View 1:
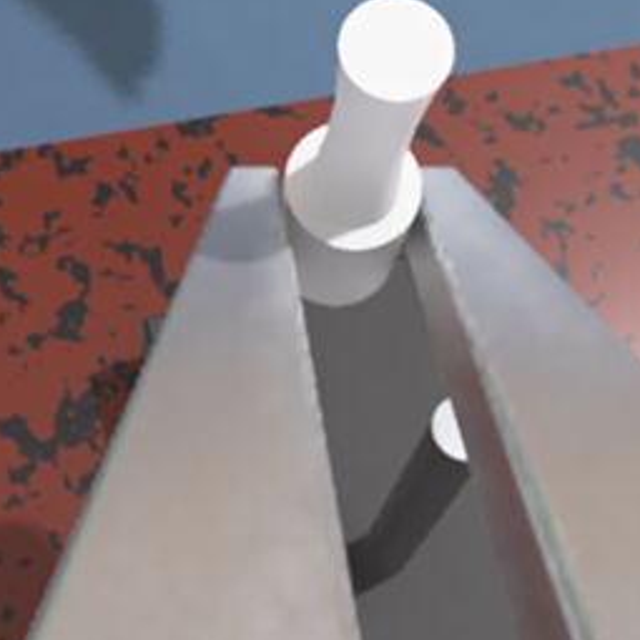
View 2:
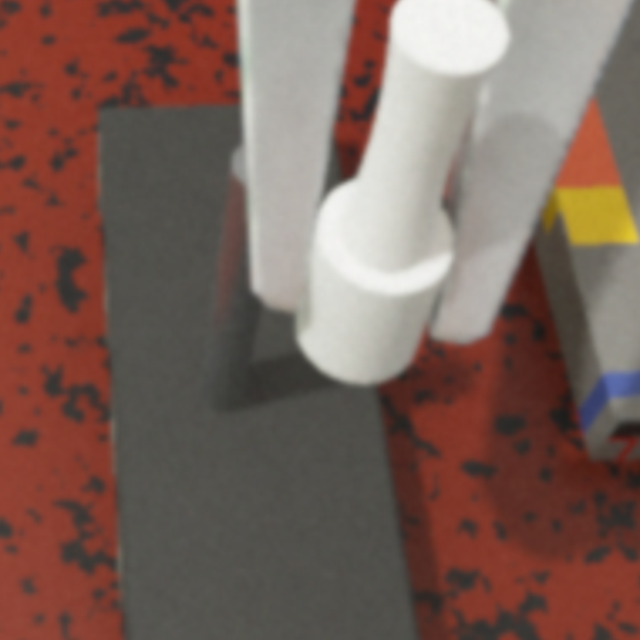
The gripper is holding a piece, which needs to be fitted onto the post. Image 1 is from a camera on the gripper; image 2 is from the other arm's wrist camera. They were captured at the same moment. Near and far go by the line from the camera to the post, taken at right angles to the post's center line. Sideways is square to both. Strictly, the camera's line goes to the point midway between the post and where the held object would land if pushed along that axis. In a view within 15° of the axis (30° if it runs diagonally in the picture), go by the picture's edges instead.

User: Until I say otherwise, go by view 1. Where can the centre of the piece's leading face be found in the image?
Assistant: (333, 247)
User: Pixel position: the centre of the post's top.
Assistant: (465, 427)
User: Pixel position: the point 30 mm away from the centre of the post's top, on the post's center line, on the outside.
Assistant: (522, 338)
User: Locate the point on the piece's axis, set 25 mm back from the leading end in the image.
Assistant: (359, 164)
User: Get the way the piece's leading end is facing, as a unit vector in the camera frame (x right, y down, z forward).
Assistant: [0.00, 0.36, 0.93]
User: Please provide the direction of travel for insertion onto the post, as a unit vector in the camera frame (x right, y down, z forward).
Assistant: [0.00, 0.40, 0.92]
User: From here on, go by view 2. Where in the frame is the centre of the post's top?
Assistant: (260, 164)
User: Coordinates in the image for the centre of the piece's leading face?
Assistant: (356, 328)
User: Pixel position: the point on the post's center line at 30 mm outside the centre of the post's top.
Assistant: (286, 9)
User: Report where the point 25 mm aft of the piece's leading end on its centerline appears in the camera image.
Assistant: (394, 203)
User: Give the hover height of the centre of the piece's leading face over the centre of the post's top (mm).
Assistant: 1.3
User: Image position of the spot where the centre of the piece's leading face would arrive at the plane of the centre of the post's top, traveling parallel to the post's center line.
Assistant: (354, 333)
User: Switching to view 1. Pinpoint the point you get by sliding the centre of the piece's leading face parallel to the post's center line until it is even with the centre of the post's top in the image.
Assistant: (331, 251)
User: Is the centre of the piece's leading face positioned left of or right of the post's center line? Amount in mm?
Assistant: 20.1 mm left
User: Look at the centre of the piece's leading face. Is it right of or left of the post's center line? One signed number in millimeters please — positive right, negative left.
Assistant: -20.1
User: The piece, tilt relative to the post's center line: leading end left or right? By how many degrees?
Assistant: 1° left
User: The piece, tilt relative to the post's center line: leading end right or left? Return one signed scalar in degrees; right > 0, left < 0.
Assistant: -1
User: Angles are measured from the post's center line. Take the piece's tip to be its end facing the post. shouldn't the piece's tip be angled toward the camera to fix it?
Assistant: yes
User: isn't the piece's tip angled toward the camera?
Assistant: no
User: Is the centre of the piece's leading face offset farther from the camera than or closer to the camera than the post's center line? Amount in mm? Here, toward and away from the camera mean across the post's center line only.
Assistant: 12.0 mm farther
